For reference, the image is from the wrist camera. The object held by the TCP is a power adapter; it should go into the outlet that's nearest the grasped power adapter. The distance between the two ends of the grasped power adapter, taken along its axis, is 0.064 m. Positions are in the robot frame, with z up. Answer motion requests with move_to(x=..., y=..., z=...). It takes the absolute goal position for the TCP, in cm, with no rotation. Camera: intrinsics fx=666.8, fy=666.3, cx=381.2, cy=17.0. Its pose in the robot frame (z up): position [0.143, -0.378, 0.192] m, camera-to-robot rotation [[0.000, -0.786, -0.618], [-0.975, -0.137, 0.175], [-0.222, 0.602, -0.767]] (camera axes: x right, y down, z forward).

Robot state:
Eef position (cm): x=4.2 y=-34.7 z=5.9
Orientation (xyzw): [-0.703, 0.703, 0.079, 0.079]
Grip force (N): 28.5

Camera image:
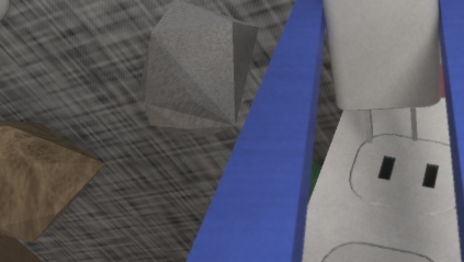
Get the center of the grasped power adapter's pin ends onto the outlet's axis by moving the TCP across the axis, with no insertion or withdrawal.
move_to(x=4.2, y=-35.3, z=6.4)

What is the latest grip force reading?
28.5 N
